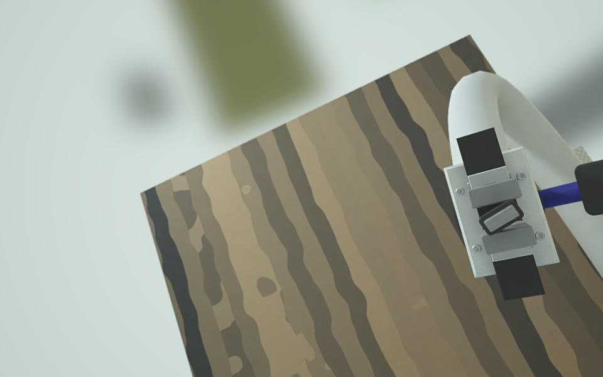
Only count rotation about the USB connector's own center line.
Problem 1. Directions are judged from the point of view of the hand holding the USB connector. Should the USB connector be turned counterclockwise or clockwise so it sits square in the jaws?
Counterclockwise

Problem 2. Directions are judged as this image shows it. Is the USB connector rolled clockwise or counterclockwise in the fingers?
Counterclockwise
